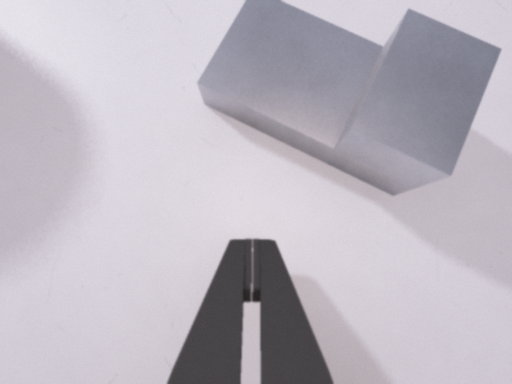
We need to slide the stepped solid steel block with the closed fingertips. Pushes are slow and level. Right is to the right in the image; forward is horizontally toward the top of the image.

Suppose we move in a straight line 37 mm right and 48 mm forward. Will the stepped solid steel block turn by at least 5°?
Yes

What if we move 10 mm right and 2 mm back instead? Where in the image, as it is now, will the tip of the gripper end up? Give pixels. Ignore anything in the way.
[281, 251]

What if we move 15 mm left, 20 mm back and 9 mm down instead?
[212, 299]
